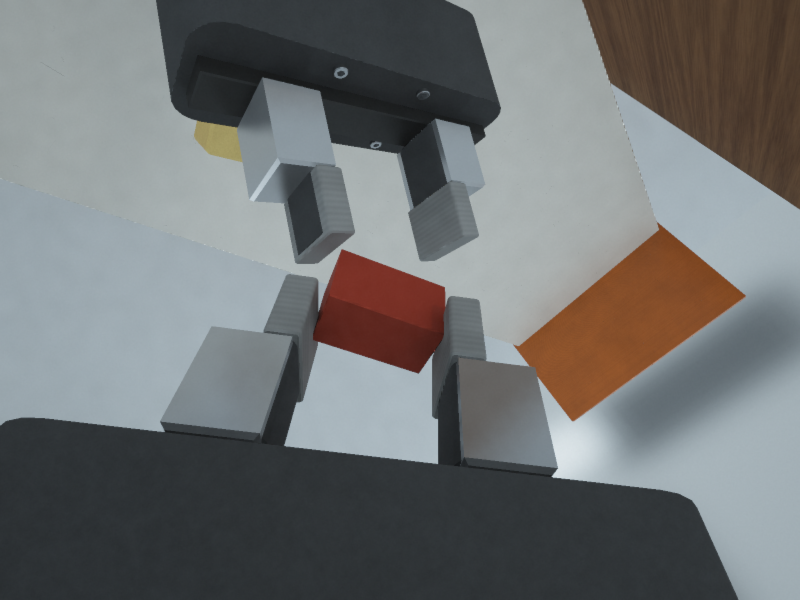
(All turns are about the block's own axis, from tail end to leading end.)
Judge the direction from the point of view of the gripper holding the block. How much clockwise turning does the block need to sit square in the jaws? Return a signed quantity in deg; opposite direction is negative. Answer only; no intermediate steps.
-15
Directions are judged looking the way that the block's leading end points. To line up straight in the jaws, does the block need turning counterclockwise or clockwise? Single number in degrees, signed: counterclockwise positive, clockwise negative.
+15
